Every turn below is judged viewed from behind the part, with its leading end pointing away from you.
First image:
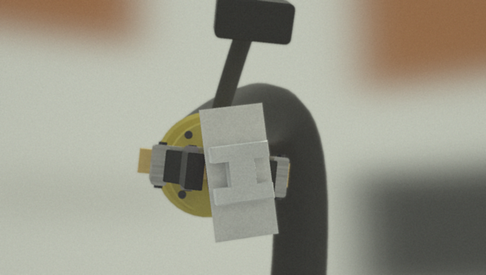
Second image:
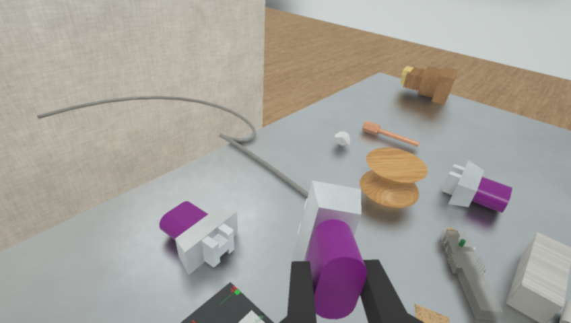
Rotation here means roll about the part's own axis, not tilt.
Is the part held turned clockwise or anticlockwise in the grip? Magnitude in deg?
13.1° clockwise
